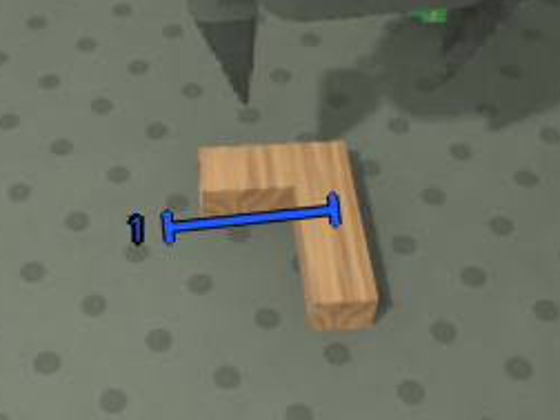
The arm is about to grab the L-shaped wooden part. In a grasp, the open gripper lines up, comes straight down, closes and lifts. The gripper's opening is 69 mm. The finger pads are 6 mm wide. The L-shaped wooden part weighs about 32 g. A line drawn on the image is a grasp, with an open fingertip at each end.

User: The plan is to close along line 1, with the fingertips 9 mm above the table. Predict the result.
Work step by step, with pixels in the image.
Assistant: Open fingertips: [168, 227] and [334, 209]
Way in: a finger hits the L-shaped wooden part at [341, 191].
Answer: A finger hits the L-shaped wooden part on the way in.
